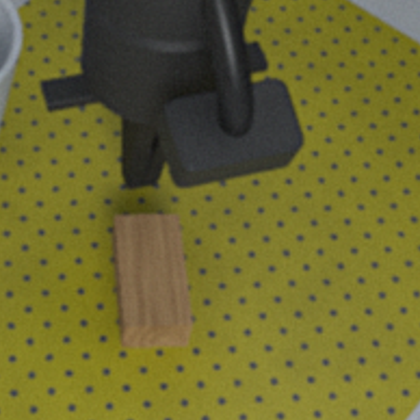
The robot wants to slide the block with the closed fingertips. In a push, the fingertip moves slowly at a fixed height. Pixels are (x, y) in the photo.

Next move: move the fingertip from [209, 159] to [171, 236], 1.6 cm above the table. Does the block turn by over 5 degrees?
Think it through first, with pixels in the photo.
In the photo, it goes mostly down.
The center of mass is at [150, 279]. Projected to the push's height, it's at [151, 273].
The push's line passes through the center of mass.
Pushing down, through the center of mass, slides it with almost no turn.
Answer: No
